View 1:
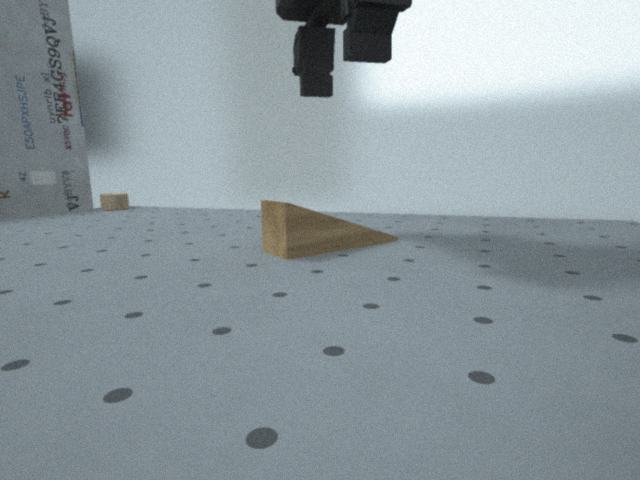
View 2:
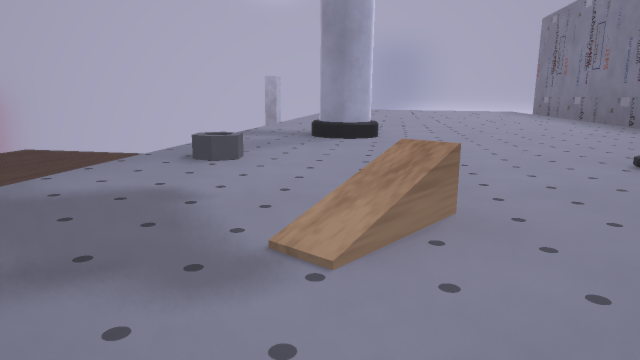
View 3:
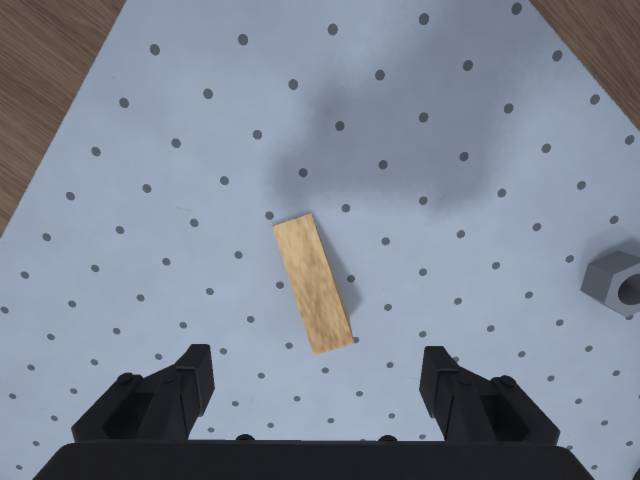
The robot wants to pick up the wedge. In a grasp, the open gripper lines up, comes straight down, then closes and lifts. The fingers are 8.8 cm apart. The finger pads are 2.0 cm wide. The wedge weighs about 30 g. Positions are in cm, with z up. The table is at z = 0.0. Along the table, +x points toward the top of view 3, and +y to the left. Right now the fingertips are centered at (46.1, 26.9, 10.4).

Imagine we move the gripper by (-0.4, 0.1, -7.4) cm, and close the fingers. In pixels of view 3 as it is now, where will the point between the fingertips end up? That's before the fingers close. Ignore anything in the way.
(317, 295)

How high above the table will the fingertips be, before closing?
3.0 cm

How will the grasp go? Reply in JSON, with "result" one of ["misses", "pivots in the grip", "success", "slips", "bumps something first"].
{"result": "misses"}
